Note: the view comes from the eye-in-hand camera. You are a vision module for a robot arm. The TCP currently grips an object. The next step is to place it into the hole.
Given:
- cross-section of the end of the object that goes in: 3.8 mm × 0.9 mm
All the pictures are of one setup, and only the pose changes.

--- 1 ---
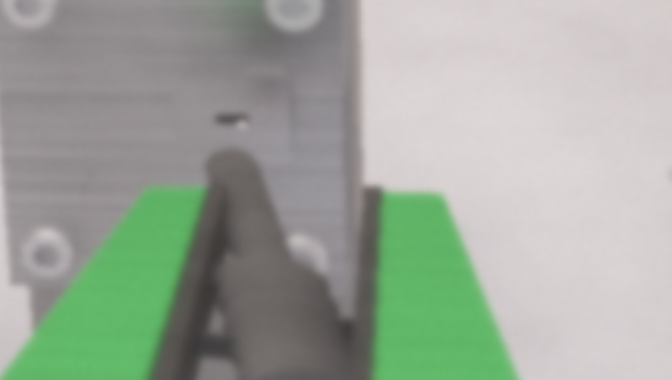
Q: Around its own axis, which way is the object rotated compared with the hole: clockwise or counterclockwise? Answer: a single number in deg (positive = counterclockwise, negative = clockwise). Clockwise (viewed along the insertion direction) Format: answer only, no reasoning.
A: -18
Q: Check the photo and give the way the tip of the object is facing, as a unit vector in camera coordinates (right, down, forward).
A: [-0.19, -0.26, 0.95]

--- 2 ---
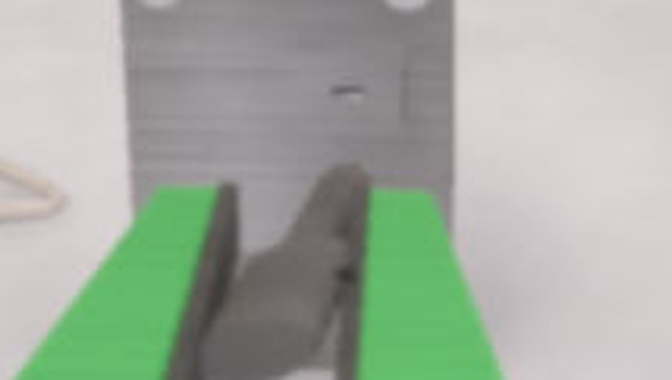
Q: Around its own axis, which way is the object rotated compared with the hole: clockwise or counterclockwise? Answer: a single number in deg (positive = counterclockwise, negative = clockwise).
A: 22
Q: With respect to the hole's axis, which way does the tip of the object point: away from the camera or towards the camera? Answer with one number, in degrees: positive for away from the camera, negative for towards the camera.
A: 6
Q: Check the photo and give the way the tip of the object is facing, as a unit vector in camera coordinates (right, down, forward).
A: [0.23, -0.11, 0.97]

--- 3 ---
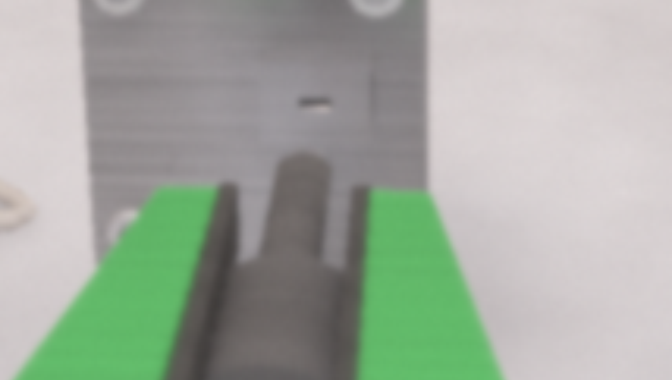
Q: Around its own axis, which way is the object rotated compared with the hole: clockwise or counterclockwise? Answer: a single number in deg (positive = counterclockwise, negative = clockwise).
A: 0
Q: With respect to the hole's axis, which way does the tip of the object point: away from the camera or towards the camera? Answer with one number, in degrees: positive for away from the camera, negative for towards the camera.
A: 0
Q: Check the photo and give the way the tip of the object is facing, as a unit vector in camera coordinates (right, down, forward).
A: [0.10, -0.23, 0.97]
